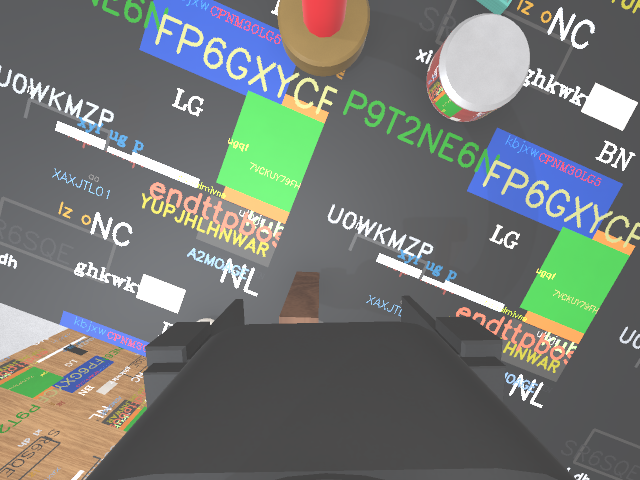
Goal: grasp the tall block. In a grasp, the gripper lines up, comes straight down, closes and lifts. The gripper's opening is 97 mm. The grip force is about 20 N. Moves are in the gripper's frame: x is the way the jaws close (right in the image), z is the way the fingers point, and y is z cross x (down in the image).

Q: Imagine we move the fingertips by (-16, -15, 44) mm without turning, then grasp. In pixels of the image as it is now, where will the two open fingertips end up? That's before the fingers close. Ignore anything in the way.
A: (241, 274) and (362, 272)

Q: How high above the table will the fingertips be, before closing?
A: 87 mm

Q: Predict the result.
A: The fingers miss it, and close on air.
